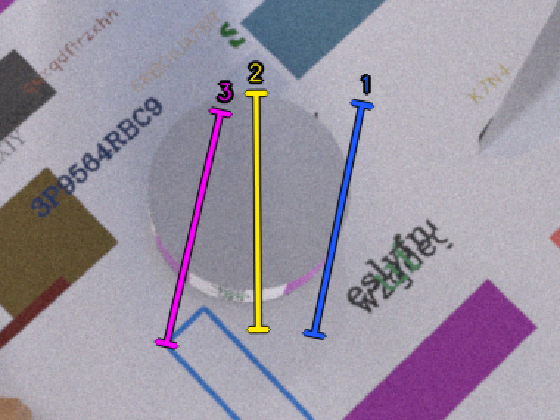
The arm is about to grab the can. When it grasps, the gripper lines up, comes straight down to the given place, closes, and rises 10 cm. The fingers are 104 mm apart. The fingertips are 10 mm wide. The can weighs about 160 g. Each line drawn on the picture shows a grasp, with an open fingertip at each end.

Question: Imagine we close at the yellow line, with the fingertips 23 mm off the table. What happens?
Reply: It's held firmly, and lifts cleanly.
